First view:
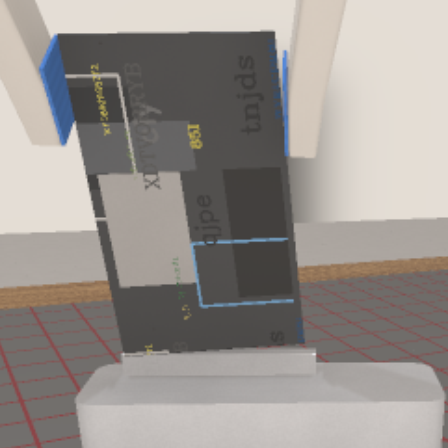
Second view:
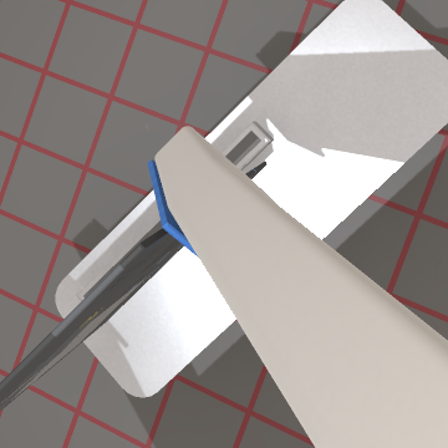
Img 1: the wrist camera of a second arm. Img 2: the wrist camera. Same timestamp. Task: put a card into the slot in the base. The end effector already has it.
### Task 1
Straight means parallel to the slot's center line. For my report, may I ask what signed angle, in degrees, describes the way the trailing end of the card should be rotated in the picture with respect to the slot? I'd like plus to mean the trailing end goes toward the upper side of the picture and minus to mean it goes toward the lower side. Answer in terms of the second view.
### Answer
+3°
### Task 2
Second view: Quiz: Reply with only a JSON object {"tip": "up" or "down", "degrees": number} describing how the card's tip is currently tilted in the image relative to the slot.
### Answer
{"tip": "up", "degrees": 3}
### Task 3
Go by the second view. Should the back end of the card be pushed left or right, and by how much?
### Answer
Right, 3°
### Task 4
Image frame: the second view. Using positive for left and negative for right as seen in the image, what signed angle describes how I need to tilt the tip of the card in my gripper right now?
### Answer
3°
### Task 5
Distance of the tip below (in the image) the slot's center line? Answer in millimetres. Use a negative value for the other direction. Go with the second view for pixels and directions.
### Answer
+4.9
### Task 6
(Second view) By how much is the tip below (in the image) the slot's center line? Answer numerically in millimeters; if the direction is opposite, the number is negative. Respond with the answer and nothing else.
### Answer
+4.9
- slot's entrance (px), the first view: [221, 350]
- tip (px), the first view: [216, 349]
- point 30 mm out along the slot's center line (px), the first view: [215, 255]
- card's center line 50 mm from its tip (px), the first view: [190, 179]
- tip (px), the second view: [182, 244]
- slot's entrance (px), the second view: [169, 220]
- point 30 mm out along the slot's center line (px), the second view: [134, 240]
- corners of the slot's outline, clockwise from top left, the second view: [82, 296], [251, 130], [261, 140], [91, 306]
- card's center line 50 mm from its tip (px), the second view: [103, 306]
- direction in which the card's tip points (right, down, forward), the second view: [0.35, -0.01, 0.94]
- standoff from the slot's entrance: 2.3 mm
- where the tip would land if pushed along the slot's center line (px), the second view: [184, 242]
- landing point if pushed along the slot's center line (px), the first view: [216, 356]
